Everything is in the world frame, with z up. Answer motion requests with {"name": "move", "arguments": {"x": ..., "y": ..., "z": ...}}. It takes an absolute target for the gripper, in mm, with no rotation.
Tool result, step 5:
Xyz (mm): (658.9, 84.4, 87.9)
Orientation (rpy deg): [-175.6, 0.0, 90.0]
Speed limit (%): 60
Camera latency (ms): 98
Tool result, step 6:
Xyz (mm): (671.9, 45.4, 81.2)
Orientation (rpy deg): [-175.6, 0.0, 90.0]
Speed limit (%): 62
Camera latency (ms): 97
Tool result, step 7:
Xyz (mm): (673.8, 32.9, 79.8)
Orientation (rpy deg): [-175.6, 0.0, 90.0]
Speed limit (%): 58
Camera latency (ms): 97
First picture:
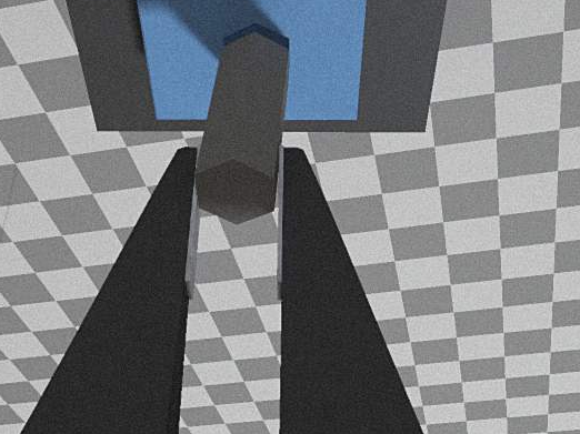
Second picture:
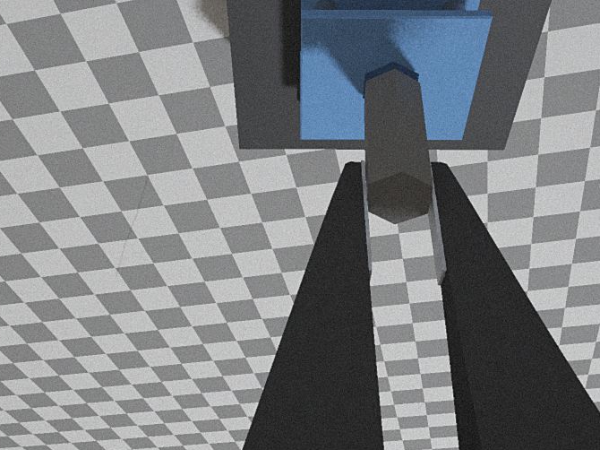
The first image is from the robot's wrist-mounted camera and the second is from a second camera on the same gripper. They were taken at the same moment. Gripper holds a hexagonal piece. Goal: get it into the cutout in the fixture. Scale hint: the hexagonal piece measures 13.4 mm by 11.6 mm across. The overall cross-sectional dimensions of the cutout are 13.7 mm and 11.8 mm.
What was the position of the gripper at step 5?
(658.9, 84.4, 87.9)
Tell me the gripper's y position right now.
32.9
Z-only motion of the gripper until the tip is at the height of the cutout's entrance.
{"name": "move", "arguments": {"x": 673.8, "y": 32.9, "z": 76.9}}
